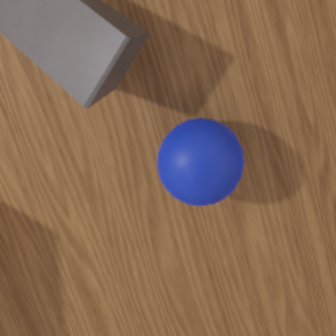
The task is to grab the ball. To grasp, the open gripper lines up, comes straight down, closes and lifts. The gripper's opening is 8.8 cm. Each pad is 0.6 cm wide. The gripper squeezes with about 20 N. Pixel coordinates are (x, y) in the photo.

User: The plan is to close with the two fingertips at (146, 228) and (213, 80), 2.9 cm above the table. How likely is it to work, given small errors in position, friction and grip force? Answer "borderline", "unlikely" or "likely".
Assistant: borderline
